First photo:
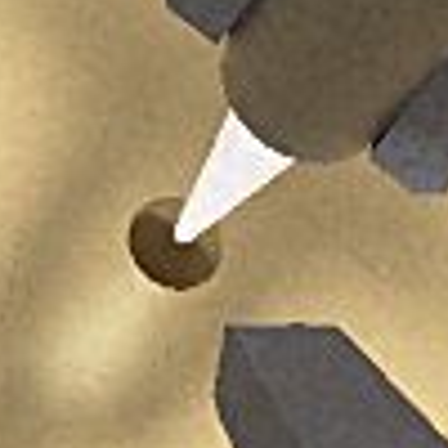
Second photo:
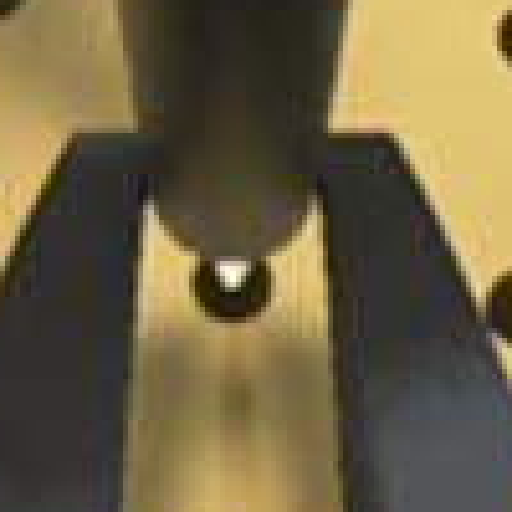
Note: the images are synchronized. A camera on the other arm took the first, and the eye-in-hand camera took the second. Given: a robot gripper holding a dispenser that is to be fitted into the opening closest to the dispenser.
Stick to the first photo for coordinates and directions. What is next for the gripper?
It's lined up and straight, so push it straight in.

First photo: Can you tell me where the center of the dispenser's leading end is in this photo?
(183, 232)

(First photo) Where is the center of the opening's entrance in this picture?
(175, 243)

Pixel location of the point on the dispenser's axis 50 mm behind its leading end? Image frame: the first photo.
(347, 27)

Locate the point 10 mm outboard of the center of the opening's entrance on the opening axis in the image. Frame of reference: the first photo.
(203, 209)

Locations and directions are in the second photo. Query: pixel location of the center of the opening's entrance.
(232, 282)

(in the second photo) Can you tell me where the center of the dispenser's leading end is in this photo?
(232, 278)

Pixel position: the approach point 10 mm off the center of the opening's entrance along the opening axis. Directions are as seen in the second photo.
(232, 262)

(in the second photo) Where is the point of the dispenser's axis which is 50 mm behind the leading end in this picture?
(232, 148)

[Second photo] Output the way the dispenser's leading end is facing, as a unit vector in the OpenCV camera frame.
[0.01, 0.39, 0.92]

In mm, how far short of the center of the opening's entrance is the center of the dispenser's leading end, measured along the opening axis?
2.8 mm

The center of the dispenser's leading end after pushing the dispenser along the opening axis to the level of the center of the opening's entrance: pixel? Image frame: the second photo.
(232, 283)

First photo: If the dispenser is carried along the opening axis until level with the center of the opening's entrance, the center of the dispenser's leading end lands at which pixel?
(176, 242)
